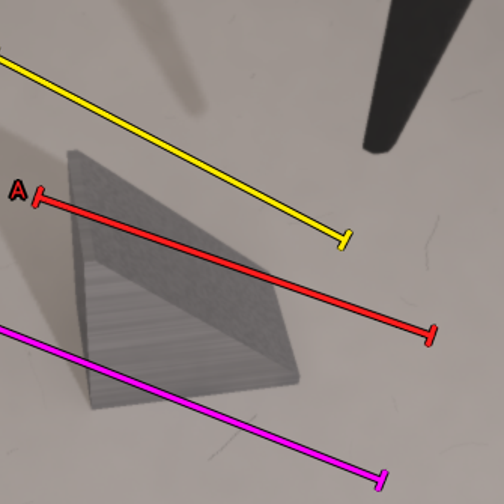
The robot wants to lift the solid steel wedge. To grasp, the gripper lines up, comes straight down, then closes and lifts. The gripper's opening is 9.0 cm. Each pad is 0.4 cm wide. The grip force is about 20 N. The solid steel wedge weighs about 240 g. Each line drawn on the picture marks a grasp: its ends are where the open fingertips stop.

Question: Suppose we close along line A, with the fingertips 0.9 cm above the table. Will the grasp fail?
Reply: Yes.
